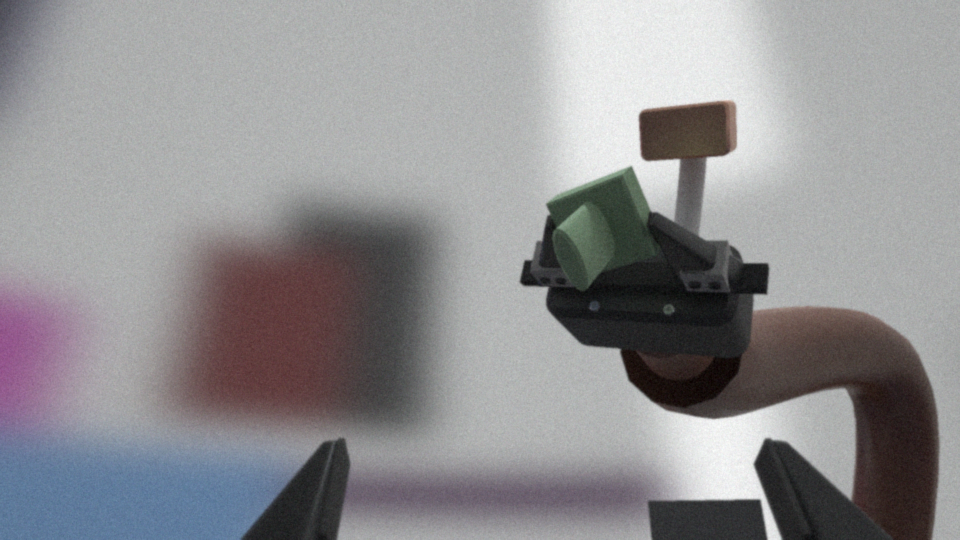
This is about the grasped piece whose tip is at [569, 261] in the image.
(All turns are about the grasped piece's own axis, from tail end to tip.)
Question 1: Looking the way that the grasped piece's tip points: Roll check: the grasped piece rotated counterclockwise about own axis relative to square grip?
No
